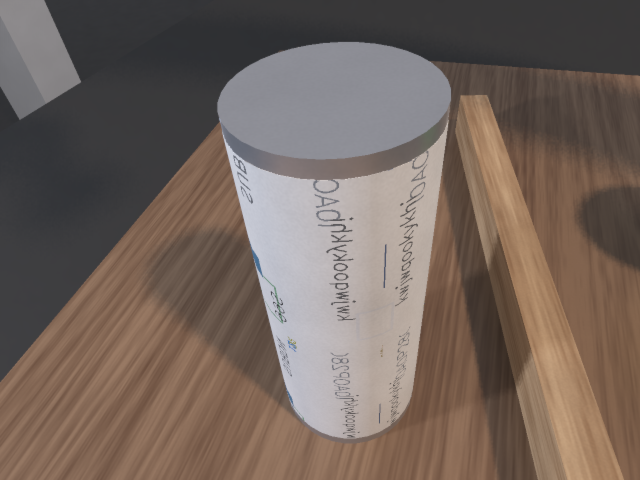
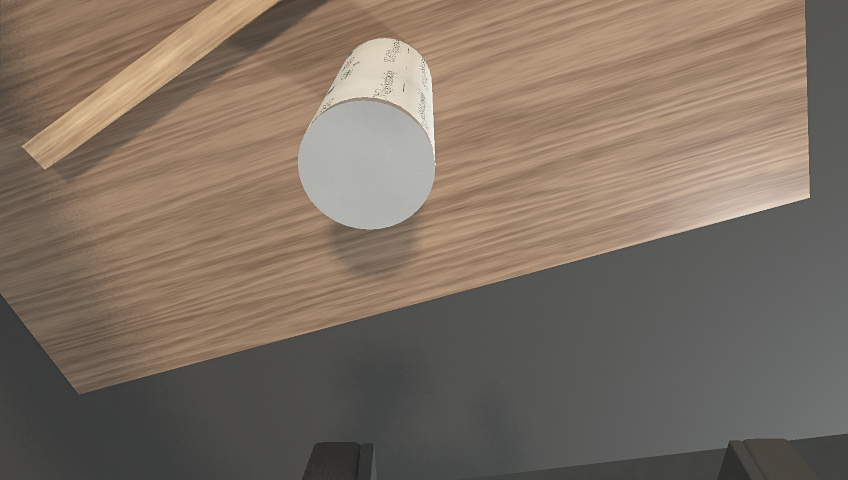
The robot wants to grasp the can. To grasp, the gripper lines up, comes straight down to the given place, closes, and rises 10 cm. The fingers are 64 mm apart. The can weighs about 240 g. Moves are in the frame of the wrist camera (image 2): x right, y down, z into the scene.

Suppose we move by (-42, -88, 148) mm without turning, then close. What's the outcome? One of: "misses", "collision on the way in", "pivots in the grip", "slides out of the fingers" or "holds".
holds

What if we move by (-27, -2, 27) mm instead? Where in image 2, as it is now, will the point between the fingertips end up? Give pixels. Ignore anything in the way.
(408, 423)

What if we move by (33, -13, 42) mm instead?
(640, 363)

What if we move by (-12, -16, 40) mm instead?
(466, 351)

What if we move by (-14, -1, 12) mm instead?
(469, 451)

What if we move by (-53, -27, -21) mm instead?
(229, 352)

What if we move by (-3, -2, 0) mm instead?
(531, 469)

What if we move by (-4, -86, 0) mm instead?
(523, 21)
